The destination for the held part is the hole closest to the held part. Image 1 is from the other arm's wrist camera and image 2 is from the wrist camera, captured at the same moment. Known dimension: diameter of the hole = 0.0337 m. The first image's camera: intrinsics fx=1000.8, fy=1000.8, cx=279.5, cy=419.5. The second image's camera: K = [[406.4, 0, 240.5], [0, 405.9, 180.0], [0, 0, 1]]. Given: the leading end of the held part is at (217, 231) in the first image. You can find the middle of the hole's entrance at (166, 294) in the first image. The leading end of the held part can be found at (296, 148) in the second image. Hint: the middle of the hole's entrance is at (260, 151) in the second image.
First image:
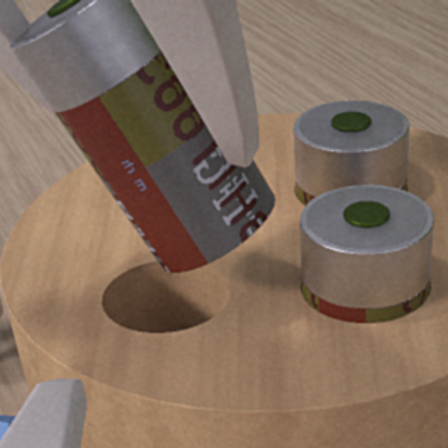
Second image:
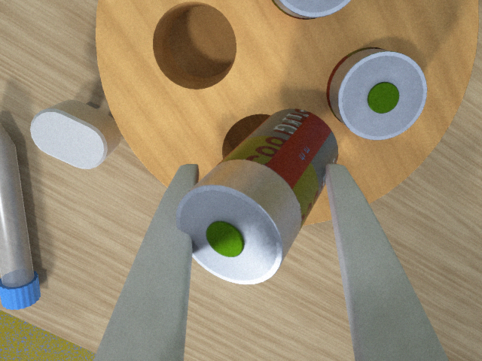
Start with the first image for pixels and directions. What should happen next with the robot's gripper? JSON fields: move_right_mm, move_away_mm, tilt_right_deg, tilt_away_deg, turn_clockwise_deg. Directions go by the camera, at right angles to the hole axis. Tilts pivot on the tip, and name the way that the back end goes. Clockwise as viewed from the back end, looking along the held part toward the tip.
{"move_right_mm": -14.7, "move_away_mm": 2.7, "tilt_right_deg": 26, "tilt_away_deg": -9, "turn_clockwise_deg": 0}
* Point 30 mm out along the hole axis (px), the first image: (152, 190)
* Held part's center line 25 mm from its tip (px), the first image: (162, 145)
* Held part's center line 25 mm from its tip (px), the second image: (273, 178)
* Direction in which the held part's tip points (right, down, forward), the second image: [0.42, -0.46, 0.78]
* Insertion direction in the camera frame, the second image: [0.00, -0.36, 0.93]
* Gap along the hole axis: 18.6 mm
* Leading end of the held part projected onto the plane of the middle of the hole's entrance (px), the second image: (291, 136)
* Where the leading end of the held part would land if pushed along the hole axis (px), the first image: (223, 294)
